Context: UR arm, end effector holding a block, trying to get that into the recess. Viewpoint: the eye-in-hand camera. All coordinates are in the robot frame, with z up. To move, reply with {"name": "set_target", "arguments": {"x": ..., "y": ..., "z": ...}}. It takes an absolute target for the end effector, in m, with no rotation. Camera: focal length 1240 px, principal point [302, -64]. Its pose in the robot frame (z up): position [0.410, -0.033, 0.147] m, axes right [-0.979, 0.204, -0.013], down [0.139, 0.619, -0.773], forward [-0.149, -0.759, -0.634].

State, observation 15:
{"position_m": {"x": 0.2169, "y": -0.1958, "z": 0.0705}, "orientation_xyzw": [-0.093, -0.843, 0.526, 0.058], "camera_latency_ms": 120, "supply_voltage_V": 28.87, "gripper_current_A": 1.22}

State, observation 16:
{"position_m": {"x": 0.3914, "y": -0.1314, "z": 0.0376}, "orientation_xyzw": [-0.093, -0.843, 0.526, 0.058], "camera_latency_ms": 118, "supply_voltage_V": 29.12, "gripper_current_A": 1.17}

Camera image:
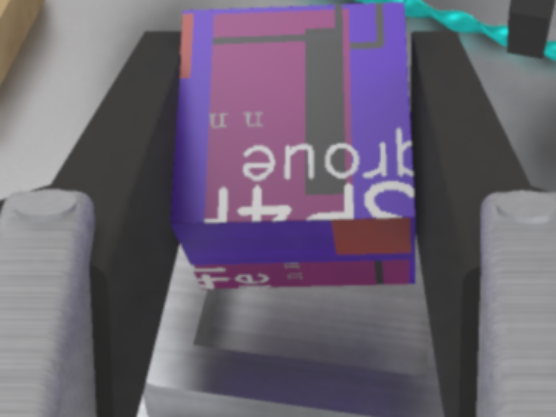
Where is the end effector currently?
{"x": 0.3914, "y": -0.1314, "z": 0.0376}
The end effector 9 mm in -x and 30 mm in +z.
{"name": "set_target", "arguments": {"x": 0.3824, "y": -0.1314, "z": 0.0676}}
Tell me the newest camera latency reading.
118 ms
